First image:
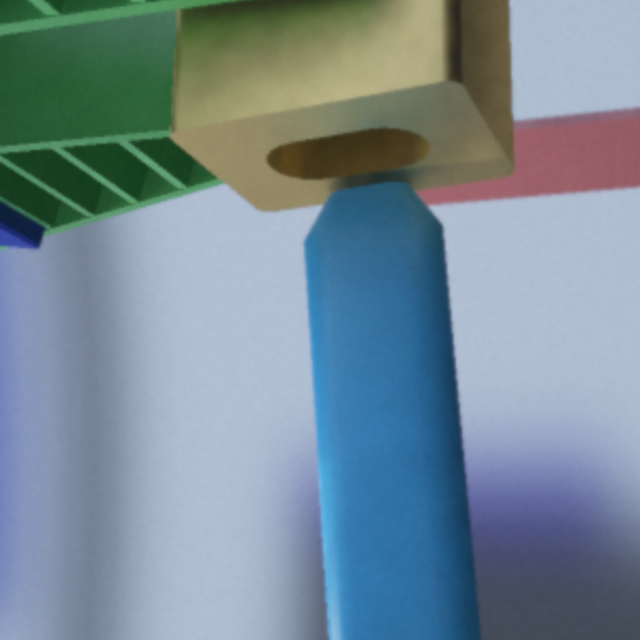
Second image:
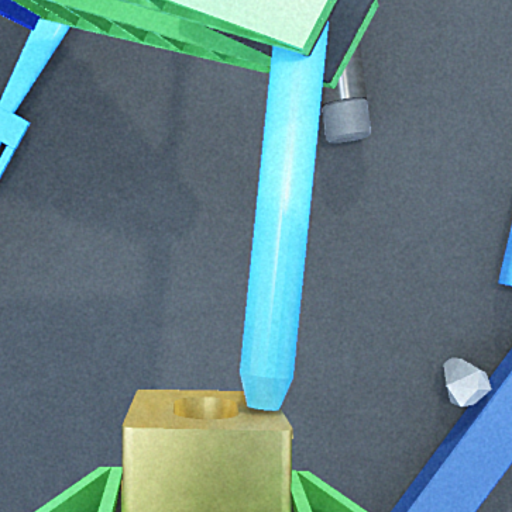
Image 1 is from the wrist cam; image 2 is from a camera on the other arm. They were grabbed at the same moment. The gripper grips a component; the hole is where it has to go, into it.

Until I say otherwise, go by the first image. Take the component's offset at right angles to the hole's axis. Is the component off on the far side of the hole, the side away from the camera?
Yes
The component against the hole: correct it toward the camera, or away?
toward the camera
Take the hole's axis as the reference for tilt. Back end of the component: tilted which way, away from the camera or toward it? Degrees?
Away from the camera, 4°
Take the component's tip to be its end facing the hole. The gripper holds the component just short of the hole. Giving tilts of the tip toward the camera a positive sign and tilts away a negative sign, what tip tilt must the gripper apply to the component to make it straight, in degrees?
-4°
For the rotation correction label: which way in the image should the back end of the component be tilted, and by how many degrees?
Left, 5°
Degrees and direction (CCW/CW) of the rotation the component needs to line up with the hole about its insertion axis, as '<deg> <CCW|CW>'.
7 CCW
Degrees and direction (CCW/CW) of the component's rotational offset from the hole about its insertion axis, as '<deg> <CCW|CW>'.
7 CW
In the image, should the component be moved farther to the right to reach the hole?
No
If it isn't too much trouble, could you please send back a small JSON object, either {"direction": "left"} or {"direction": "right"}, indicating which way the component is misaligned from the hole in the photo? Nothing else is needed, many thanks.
{"direction": "right"}
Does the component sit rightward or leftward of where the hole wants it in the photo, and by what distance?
Rightward, 2.0 mm
